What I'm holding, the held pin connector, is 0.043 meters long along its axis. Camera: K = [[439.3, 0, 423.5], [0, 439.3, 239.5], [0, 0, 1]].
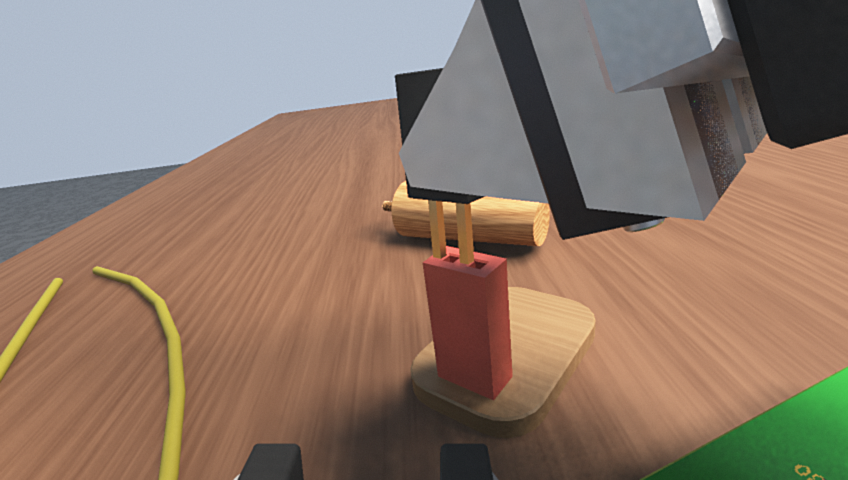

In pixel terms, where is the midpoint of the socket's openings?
(463, 260)
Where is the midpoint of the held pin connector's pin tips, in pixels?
(453, 259)
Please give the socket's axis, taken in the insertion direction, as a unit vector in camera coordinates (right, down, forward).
[0.12, 0.91, 0.40]
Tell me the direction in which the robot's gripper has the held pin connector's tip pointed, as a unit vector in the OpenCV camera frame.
[0.09, 0.94, 0.32]
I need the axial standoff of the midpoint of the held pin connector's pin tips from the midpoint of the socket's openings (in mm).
3.6 mm
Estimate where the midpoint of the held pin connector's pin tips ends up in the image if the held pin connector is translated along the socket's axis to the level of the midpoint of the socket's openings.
(454, 272)
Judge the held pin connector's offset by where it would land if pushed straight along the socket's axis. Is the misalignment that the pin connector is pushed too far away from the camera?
No
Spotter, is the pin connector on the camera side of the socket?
Yes
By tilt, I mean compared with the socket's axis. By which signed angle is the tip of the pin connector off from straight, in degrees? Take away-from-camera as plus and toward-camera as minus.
-5°
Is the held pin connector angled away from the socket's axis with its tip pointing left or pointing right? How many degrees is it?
left, 1°
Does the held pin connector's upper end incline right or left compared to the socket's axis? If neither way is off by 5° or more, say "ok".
ok
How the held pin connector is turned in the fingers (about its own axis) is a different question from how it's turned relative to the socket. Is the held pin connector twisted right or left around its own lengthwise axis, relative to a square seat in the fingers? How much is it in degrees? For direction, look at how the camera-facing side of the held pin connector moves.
0°
